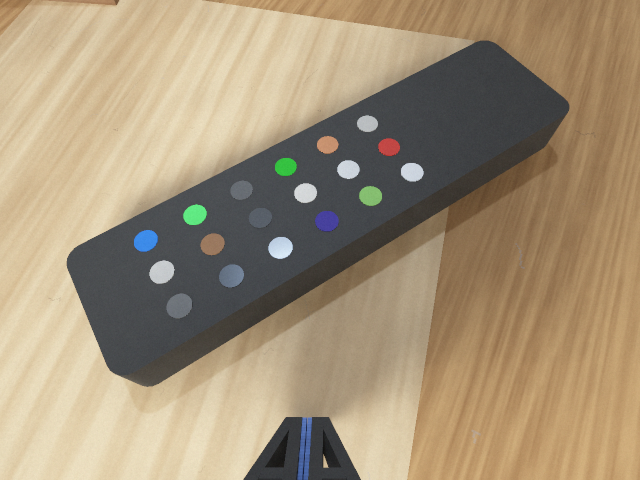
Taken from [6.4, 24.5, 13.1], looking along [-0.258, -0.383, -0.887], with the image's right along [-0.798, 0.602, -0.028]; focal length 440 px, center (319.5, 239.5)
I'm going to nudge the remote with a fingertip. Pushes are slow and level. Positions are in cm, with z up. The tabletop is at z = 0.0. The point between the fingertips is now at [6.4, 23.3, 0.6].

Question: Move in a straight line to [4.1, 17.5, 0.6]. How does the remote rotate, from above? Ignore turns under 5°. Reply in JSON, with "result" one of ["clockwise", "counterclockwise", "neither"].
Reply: {"result": "clockwise"}

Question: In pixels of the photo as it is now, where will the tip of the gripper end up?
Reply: [260, 227]

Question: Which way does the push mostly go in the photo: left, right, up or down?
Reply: up

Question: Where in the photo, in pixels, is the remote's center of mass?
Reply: [337, 191]

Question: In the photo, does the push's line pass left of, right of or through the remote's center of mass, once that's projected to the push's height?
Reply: Left of it

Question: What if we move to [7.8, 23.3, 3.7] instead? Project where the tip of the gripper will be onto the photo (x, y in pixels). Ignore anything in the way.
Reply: [239, 462]
